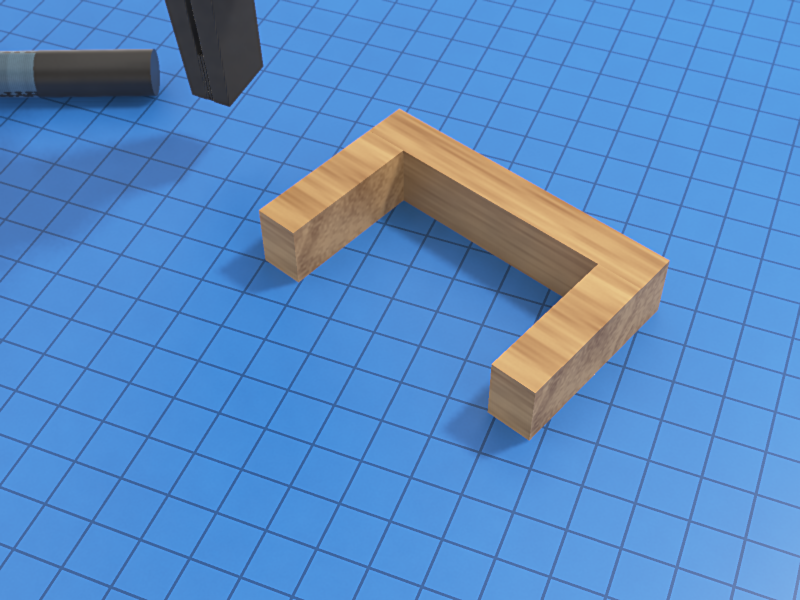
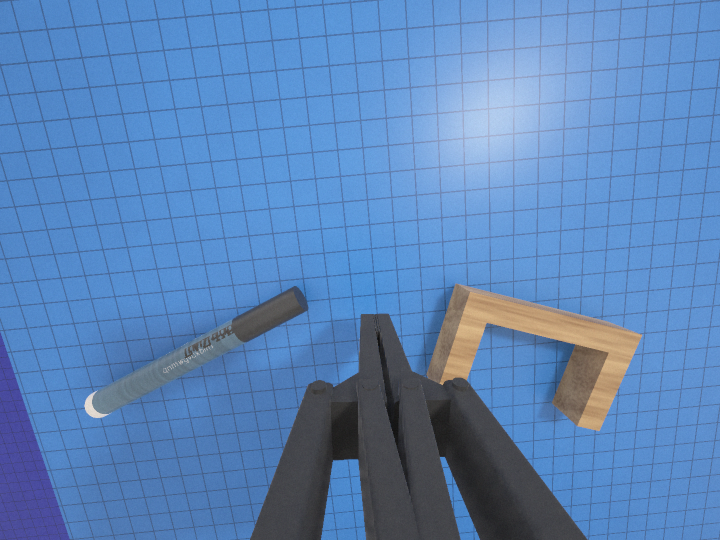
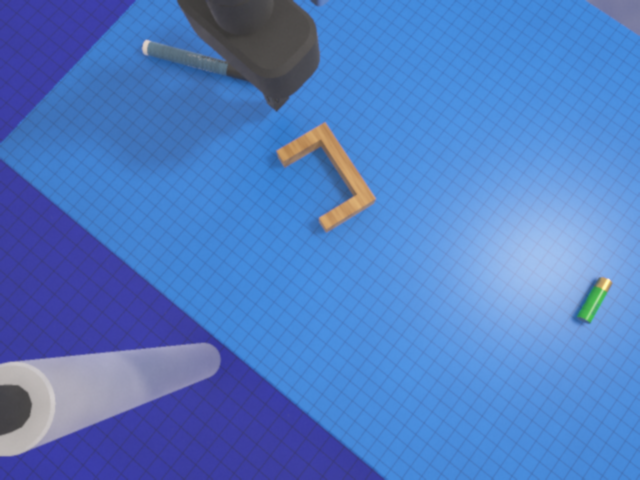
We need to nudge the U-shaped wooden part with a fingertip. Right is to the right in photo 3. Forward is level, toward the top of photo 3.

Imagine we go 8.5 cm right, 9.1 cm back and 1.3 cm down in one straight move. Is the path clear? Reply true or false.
false
